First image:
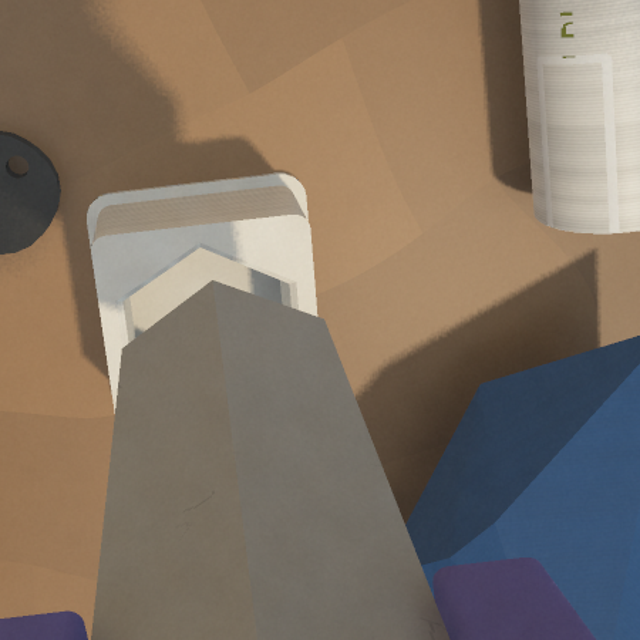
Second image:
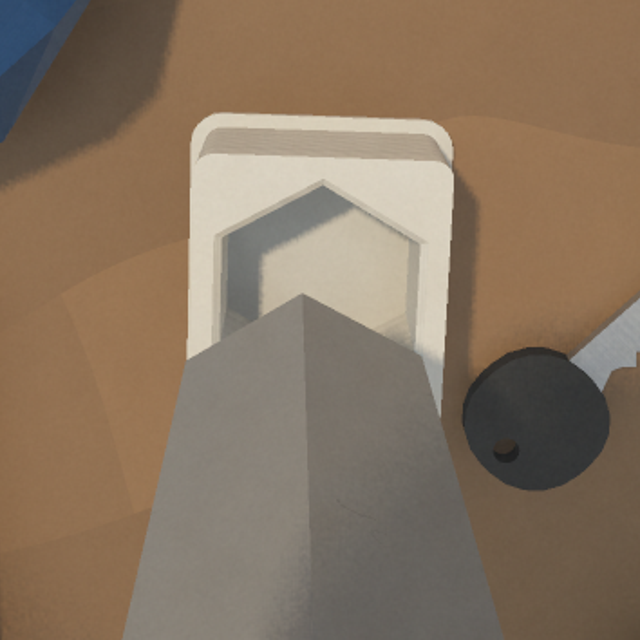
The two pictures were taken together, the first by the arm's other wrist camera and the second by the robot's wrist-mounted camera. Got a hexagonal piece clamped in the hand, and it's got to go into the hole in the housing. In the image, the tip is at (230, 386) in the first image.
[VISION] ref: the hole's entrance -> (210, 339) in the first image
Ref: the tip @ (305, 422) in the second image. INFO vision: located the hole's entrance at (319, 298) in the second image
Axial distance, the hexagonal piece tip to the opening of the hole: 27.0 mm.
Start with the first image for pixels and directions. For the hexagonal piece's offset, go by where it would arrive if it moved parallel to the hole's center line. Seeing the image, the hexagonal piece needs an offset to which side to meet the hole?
The left
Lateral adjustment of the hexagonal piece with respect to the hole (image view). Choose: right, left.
Left
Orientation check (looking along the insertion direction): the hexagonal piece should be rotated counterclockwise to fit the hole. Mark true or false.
False
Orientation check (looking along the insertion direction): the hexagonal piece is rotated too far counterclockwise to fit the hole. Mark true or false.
True
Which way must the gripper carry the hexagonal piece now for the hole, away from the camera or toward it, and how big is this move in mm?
Away from the camera, 5.1 mm.
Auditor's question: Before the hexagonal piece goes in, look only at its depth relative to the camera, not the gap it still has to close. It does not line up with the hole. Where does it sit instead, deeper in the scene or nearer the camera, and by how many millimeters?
Nearer the camera, 5.1 mm
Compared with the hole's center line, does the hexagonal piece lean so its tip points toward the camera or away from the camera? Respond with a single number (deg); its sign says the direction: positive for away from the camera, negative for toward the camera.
-1
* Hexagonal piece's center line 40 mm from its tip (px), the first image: (258, 592)
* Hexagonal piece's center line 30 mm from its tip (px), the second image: (309, 569)
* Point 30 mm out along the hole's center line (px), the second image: (322, 391)
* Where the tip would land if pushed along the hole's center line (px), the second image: (305, 334)
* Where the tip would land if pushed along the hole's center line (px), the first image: (218, 308)
